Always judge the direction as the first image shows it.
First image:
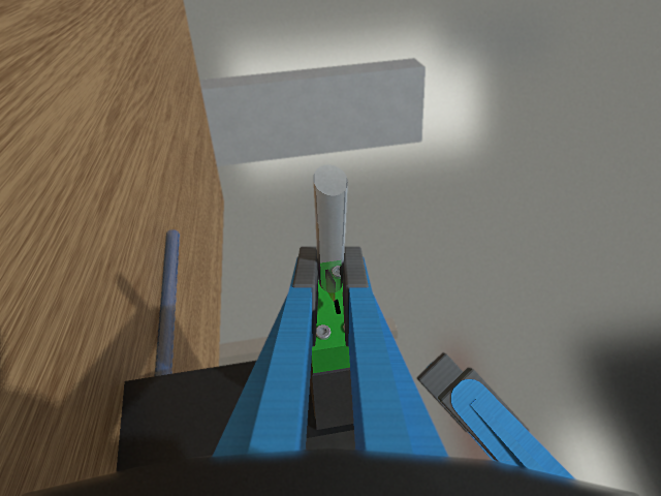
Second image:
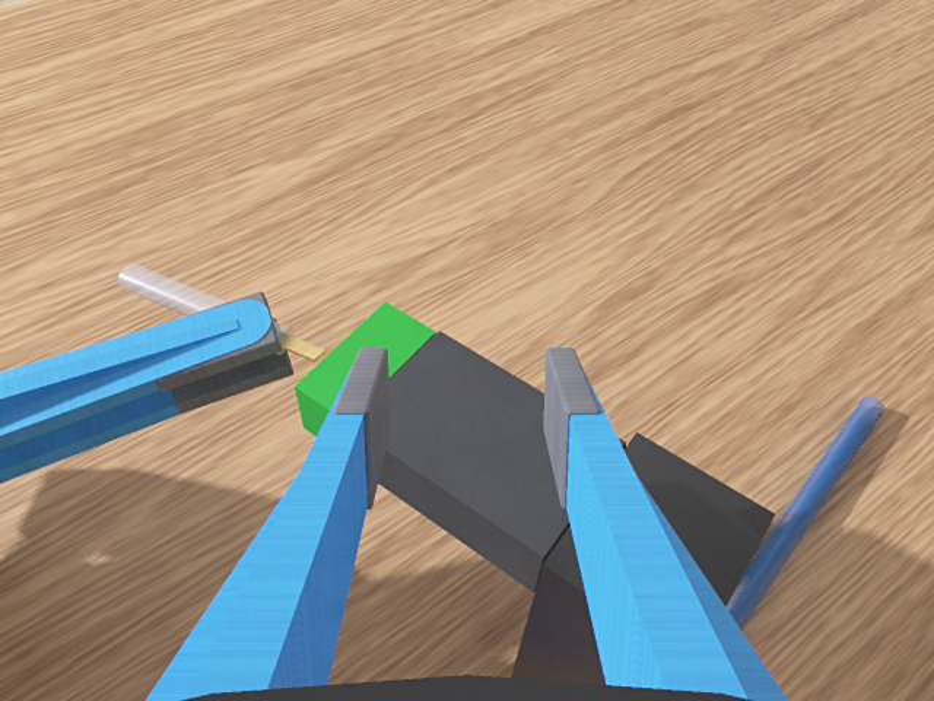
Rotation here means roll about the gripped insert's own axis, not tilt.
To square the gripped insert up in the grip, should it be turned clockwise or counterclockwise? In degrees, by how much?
27° clockwise
